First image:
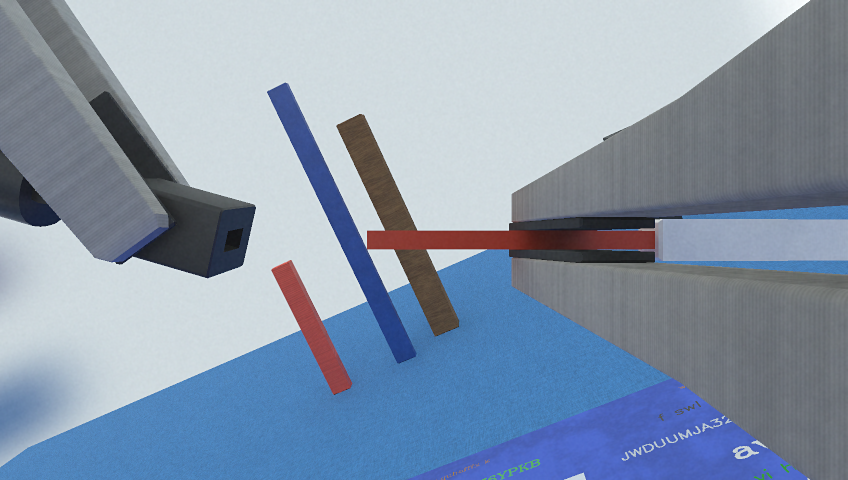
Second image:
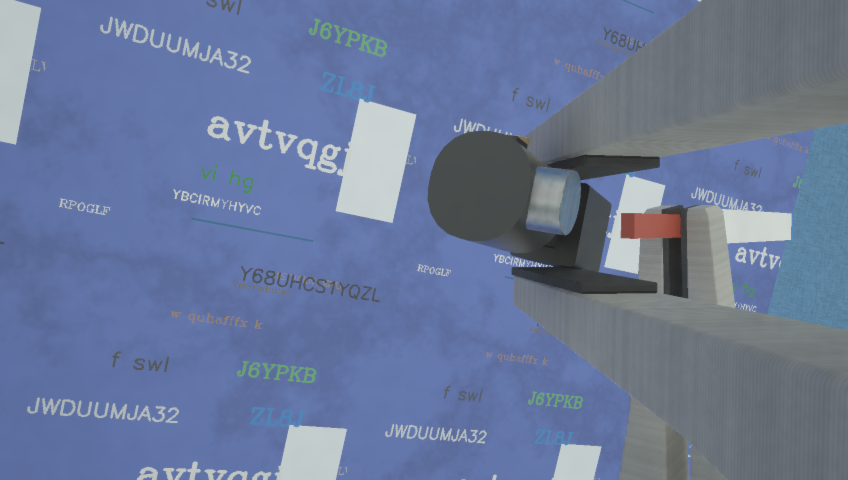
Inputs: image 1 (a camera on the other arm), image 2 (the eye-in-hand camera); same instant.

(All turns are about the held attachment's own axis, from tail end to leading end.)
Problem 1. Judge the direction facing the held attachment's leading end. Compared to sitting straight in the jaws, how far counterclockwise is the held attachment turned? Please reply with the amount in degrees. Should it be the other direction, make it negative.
+8

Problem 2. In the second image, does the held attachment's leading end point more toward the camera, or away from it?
away

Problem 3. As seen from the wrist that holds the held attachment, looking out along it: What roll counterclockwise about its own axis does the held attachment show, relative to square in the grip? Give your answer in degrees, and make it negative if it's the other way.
-8

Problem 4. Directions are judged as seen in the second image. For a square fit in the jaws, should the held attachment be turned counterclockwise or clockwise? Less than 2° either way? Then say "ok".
counterclockwise
